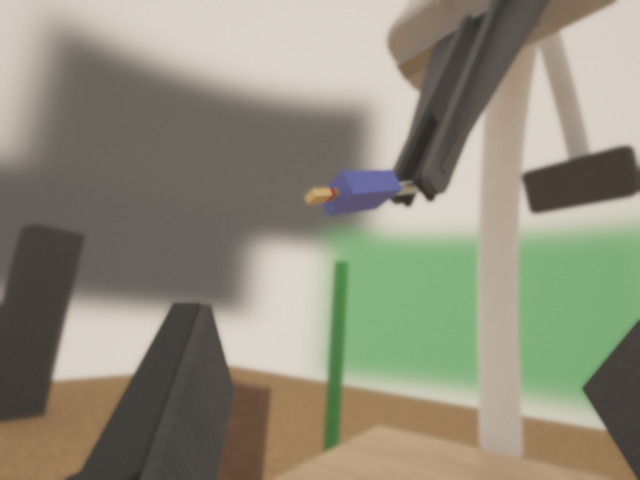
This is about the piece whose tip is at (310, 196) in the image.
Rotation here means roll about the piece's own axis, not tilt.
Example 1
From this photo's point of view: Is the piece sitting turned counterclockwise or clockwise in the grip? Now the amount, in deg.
18 degrees counterclockwise
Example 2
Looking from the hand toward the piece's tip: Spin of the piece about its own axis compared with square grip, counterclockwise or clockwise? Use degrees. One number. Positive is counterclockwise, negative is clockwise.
-18
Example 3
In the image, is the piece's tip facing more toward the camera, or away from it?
toward
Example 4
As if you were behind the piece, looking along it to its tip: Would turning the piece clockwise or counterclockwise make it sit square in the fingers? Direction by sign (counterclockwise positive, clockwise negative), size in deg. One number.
+18
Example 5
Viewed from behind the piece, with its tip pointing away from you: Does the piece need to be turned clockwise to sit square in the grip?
no
